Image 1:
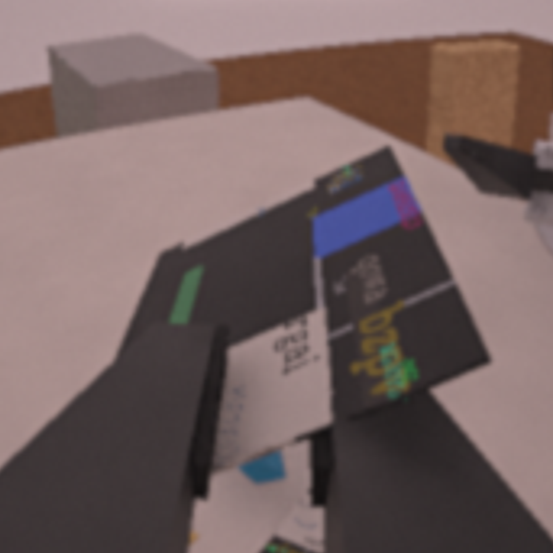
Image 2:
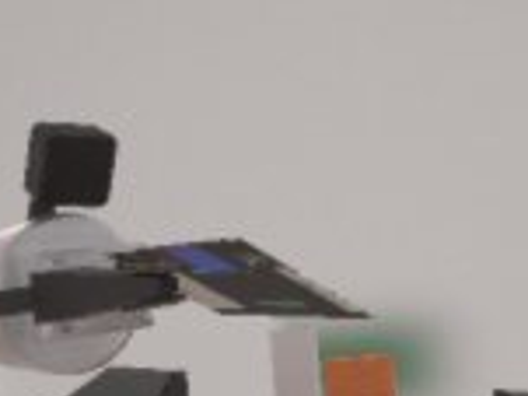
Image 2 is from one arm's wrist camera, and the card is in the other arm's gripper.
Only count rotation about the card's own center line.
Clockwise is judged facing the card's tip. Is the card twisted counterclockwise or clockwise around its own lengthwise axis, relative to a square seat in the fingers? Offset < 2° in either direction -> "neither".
Clockwise

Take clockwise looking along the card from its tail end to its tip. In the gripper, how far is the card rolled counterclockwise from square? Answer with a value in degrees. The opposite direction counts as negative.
30

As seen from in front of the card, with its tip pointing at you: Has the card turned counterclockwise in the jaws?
No

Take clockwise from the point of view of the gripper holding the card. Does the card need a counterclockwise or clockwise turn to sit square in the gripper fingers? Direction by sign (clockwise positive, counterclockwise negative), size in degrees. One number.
30

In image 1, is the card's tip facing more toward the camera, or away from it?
Away
